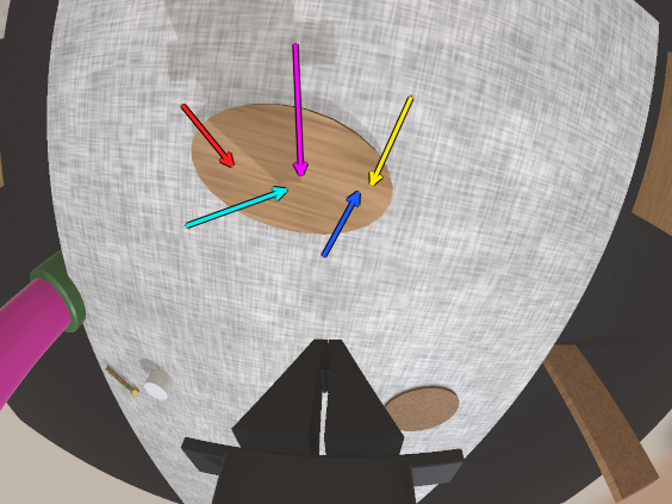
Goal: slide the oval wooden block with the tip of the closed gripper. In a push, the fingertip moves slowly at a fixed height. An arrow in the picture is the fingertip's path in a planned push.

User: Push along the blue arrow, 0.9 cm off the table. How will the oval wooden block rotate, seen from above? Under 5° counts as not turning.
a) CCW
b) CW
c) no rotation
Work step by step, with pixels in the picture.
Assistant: The push goes from [324, 255] to [357, 193].
In the picture, it goes mostly up.
The center of mass is at [289, 168].
The push's line passes right of the center of mass.
Pushing up, right of the center of mass, turns it counterclockwise.
Answer: a
